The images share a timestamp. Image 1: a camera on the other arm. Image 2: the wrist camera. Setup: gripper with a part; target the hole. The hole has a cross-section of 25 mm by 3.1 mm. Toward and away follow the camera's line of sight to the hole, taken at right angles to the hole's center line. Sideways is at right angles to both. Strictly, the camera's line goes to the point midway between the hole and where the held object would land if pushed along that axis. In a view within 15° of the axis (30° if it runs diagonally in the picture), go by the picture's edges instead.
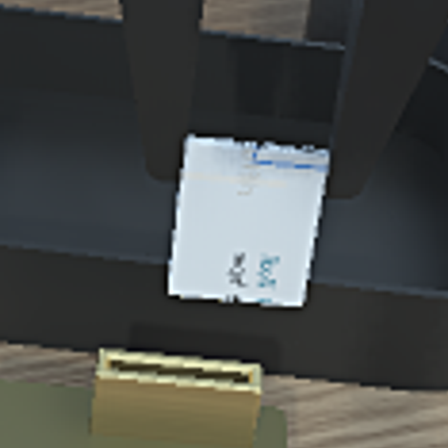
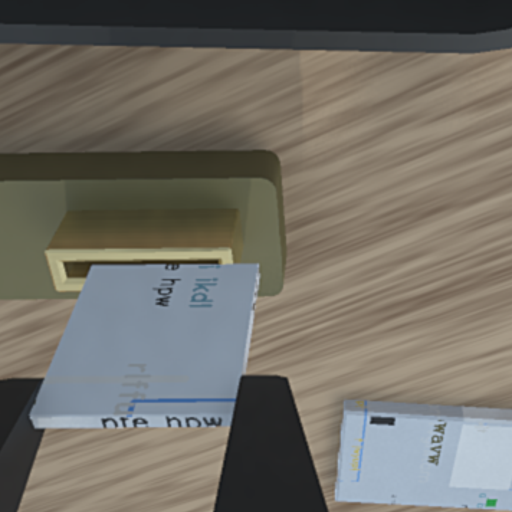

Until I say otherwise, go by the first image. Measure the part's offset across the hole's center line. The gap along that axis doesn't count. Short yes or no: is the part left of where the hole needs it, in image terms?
No
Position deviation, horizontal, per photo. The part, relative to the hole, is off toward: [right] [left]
Right
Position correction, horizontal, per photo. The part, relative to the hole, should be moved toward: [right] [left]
Left
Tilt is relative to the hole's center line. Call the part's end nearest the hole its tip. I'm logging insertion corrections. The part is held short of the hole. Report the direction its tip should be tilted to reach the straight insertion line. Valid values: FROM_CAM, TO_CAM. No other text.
TO_CAM
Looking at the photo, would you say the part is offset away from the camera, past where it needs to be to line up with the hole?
Yes
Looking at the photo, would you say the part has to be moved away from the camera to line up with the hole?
No
